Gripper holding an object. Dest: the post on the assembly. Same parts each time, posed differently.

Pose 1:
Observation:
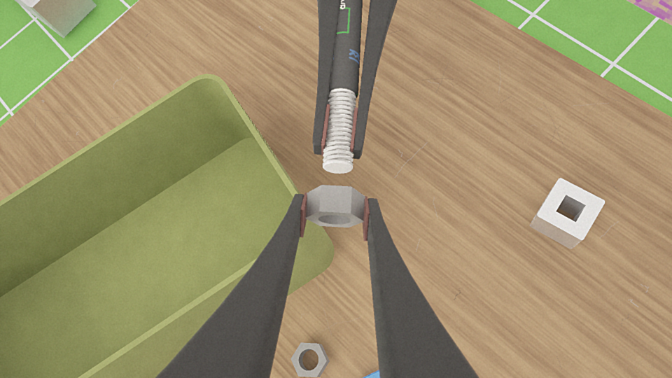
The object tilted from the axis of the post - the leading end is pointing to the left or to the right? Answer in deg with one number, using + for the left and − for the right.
0
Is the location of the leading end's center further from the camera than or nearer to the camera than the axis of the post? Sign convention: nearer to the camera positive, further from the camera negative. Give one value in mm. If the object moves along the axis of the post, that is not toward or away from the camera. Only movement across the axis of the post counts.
0.0
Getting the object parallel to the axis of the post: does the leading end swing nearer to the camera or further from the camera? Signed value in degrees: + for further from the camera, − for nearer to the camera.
0
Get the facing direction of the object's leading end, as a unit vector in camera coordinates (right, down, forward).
[0.06, -0.94, 0.34]

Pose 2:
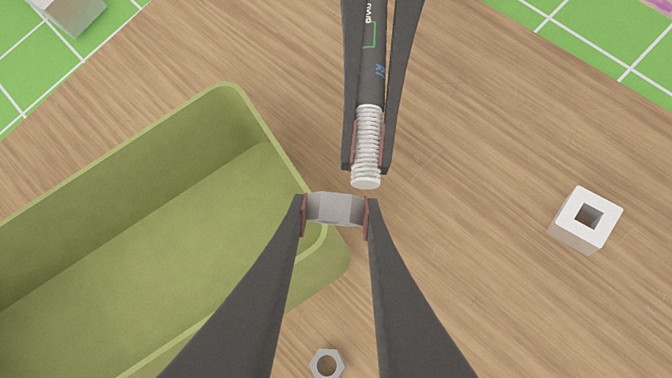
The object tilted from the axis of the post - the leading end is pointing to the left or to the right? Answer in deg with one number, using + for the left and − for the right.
-3
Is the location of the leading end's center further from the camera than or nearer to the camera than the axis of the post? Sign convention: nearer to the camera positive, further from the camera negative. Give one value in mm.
+2.8
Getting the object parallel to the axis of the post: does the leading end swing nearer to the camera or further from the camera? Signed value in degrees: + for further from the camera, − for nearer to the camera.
+10
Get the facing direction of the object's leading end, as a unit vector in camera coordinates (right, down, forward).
[0.11, -0.98, 0.15]

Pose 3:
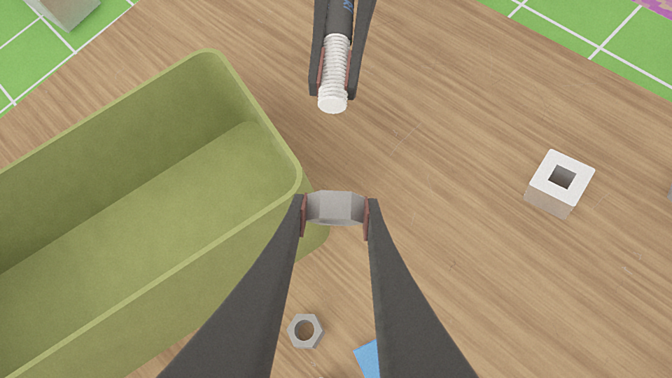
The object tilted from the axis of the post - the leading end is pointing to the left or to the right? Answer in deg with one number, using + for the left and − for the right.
+1
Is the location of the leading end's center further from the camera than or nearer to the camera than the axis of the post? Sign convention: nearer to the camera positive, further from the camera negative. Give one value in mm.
-3.5
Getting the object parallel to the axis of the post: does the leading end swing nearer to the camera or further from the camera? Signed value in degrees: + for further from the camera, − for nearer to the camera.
+12
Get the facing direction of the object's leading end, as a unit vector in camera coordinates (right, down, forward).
[0.05, -0.98, 0.20]

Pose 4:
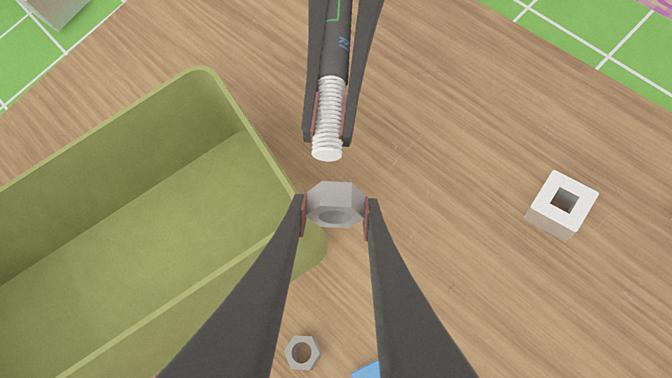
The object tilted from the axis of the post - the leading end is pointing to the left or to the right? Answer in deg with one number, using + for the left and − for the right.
0
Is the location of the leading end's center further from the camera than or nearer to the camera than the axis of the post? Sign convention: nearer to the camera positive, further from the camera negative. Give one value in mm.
-2.6
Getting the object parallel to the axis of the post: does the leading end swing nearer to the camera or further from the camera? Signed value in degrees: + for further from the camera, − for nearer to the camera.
-7
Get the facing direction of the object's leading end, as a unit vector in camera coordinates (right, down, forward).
[0.05, -0.89, 0.46]

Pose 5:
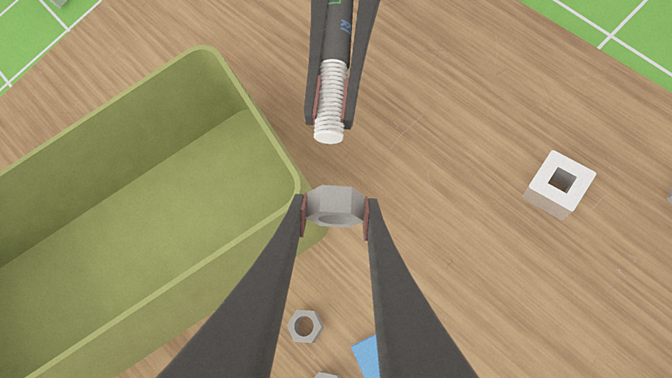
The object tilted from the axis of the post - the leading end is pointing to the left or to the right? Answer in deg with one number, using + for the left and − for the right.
0
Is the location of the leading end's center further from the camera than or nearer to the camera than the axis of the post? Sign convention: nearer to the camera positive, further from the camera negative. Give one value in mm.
+0.6
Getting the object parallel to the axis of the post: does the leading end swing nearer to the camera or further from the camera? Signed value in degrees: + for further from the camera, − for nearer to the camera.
-3
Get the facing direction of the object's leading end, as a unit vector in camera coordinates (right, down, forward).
[0.06, -0.94, 0.34]

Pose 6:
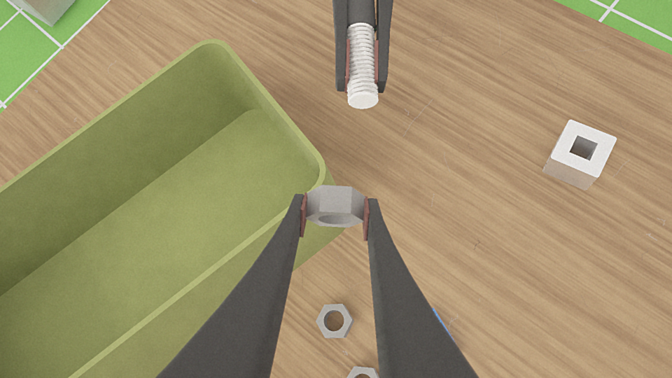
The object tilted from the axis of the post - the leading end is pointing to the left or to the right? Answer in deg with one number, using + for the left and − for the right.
-5
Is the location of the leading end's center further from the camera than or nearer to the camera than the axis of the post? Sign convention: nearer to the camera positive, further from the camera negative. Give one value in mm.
-8.4
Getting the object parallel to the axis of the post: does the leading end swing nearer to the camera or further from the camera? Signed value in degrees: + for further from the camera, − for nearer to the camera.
0
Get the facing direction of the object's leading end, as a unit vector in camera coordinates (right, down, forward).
[0.06, -0.94, 0.34]

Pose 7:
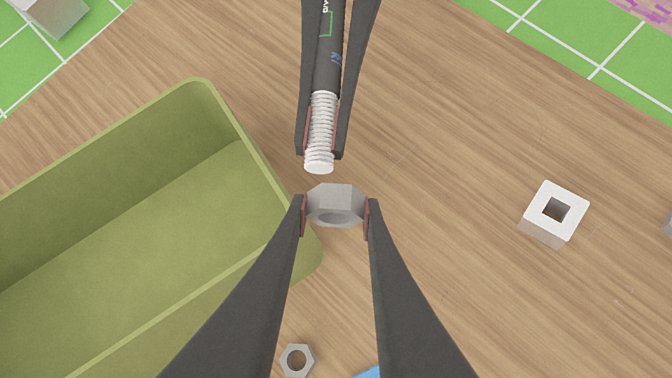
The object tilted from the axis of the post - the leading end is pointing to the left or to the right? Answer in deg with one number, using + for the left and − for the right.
-1
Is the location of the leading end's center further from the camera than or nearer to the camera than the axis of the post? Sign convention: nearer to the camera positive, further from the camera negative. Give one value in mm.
+2.0
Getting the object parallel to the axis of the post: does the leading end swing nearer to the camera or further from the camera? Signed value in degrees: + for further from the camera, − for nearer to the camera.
-4
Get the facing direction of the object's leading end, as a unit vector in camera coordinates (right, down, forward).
[0.07, -0.91, 0.40]
